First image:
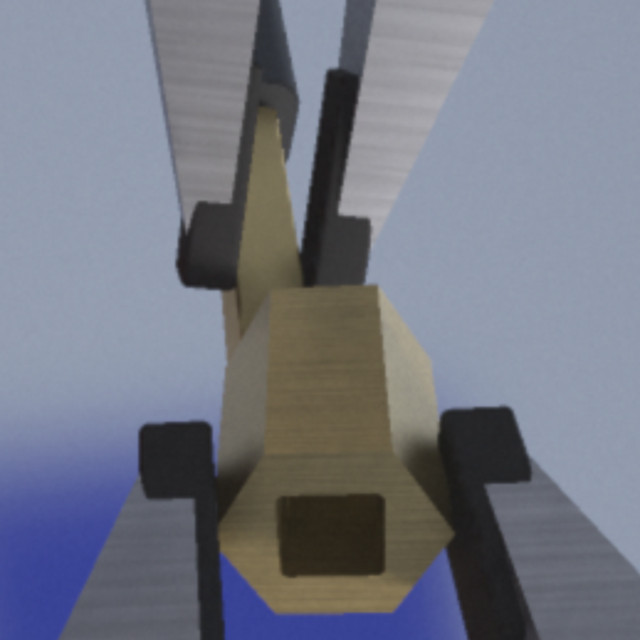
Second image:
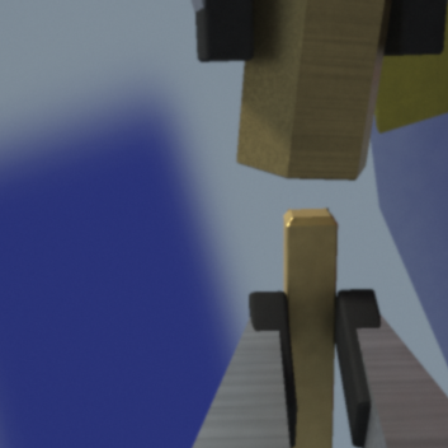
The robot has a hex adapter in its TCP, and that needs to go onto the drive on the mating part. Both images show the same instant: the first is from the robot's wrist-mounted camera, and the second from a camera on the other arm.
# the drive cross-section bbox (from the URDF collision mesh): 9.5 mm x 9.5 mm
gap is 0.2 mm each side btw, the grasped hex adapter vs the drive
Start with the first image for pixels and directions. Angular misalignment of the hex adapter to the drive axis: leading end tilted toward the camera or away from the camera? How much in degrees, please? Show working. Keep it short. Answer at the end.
Leading end at (326, 362)
20 mm back along its center line: (329, 475)
If it were straight, that would be at (348, 487)
The difference has a component of 14.0 px toward the camera
At about 7.41 px/mm, that's 14.0 / 7.41 = 1.9 mm
Its back end leans asin(1.9 / 20) = 5° that way, so its leading end points away from the camera
Answer: away, 5°
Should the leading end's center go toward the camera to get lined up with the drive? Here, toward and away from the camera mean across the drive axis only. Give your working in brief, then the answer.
The first image: leading end at (326, 362), drive at (274, 390)
The second image: leading end at (302, 165), drive at (309, 212)
Let g be the gap along the axis, d the offset away from the first image's camera, and s the offset to the right in the first image
s ≈ 6.5 mm
In the first image it looks -2.4 mm out along the axis: 0.64 g + 0.77 d - 0.02 s = -2.4
In the second image it looks 7.7 mm out along the axis: 0.98 g + 0.2 d - 0.09 s = 7.7
Solving: g = 10.9 mm, d = -12.0 mm
Answer: no
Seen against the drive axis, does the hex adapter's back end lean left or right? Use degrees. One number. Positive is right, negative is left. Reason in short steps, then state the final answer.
Leading end at (326, 362)
20 mm back along its center line: (329, 475)
If it were straight, that would be at (348, 487)
The difference has a component of 17.4 px left
At about 10.28 px/mm, that's 17.4 / 10.28 = 1.7 mm
Its back end leans asin(1.7 / 20) = 5° that way, so its leading end points right
Answer: -5
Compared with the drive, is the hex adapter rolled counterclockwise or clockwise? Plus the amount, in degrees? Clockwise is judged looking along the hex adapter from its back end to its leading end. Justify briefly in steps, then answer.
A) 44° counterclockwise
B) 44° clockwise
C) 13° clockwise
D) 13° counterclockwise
Across its leading end, its midline runs from (231, 365) to (423, 358)
Matched to the drive, that would run from (232, 347) to (421, 376)
So it's rolled about 13° counterclockwise
Answer: D
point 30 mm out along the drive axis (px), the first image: (296, 571)
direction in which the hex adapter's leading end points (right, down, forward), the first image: [0.09, -0.59, 0.80]
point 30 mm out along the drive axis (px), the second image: (311, 41)
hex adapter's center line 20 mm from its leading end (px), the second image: (318, 34)
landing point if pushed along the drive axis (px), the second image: (302, 229)
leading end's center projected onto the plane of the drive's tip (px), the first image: (316, 304)
